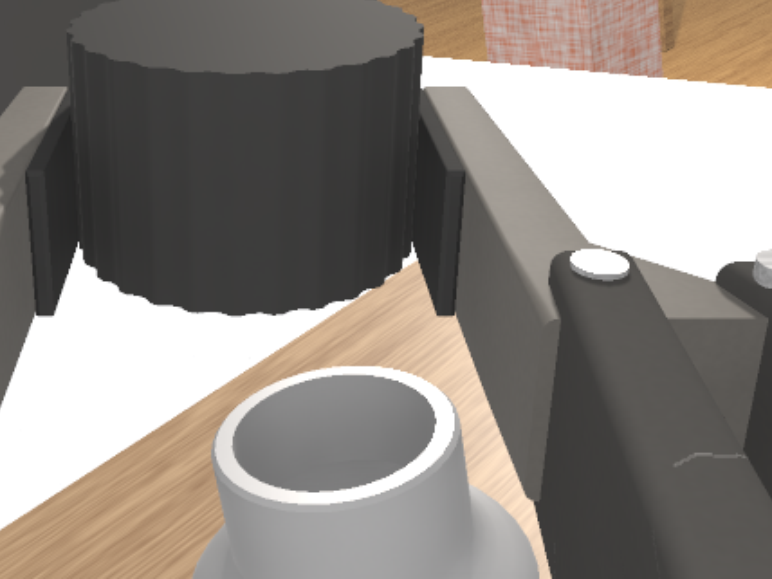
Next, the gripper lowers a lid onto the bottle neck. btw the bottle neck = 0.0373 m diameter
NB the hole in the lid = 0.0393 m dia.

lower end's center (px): (245, 234)
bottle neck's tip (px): (332, 428)
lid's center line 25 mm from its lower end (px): (245, 49)
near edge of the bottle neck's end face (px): (349, 500)
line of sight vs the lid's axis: 65°
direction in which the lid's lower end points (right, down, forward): [0.00, 0.94, 0.35]
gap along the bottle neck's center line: 36.4 mm
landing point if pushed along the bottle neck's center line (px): (290, 470)
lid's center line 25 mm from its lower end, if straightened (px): (210, 50)

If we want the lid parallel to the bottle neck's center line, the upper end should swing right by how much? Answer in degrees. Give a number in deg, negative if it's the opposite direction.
-10

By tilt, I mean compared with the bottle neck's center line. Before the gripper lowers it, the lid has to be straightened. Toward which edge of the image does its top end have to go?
Left

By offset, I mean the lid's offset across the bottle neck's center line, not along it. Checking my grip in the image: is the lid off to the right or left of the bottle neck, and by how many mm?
Left, 7.1 mm

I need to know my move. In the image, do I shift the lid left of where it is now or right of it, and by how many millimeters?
Right of it, 7.1 mm

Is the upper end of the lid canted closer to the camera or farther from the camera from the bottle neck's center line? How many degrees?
closer, 4°

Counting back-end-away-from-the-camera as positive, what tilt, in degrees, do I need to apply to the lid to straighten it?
4 degrees

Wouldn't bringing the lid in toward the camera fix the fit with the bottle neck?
No
